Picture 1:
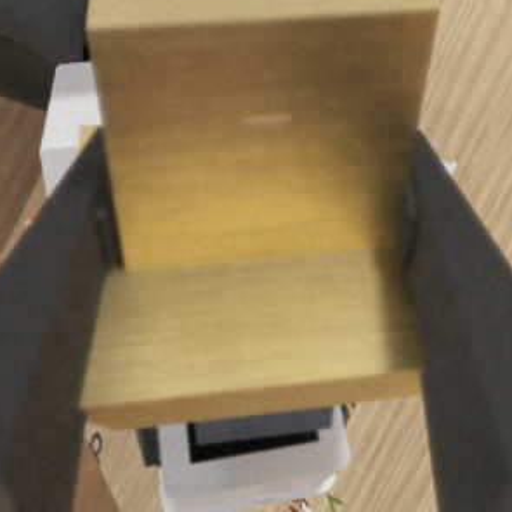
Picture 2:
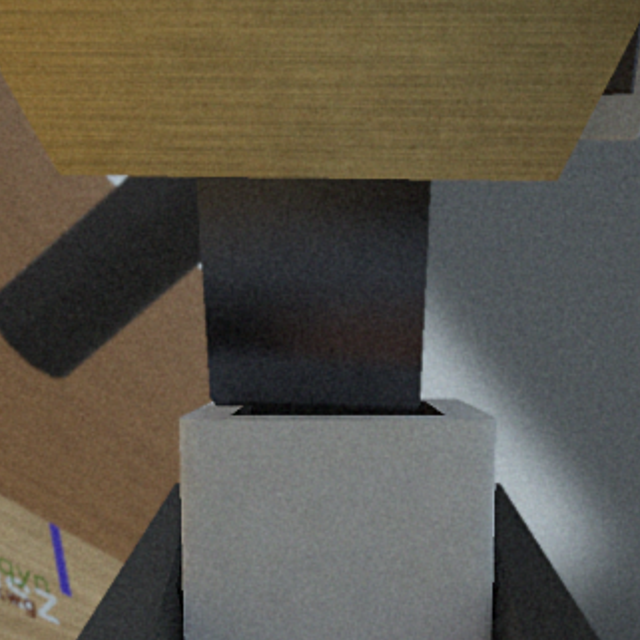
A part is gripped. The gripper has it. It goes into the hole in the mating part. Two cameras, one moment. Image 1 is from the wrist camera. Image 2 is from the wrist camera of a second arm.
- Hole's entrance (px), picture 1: [245, 383]
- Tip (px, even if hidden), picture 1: [257, 377]
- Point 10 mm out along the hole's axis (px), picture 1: [248, 371]
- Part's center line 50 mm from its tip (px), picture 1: [259, 180]
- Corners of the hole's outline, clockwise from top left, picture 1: [176, 329], [295, 311], [319, 441], [190, 464]
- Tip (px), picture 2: [322, 374]
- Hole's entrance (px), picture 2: [337, 407]
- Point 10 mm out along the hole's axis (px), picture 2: [337, 321]
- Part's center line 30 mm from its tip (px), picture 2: [321, 99]
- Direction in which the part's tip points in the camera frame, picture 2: [0.00, 0.91, 0.41]
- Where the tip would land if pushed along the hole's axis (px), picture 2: [322, 407]
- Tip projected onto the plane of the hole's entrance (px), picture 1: [255, 381]

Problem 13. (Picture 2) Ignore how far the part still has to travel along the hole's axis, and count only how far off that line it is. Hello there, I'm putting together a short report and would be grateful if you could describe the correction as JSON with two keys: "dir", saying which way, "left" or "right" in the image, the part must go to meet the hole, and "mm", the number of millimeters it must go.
{"dir": "right", "mm": 1.8}

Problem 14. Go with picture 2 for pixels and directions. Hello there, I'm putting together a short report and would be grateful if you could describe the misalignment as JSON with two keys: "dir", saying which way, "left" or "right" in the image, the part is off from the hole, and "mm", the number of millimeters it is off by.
{"dir": "left", "mm": 1.8}

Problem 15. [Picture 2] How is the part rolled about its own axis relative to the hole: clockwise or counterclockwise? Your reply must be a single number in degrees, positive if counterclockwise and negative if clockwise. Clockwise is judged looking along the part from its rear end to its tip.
-3

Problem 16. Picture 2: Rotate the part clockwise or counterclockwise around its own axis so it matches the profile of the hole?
Counterclockwise

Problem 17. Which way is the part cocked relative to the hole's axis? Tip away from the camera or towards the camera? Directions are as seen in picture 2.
Away

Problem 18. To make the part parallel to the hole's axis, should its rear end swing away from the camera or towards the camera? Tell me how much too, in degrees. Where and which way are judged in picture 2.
Away, 18 deg

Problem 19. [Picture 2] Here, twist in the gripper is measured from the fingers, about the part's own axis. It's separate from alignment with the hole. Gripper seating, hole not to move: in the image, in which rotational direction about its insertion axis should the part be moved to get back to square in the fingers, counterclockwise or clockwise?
Clockwise

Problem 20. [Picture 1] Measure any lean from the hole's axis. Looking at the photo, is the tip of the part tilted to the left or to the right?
To the right.

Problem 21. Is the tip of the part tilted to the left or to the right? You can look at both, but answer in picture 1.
The tip is tilted to the right.

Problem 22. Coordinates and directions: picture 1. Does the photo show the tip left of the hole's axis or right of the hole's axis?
Right

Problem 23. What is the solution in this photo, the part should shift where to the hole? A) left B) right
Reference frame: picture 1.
A

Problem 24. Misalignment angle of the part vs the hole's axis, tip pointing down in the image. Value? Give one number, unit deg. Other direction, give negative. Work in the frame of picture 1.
17

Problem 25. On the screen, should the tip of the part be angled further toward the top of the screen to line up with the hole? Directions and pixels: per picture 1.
Yes
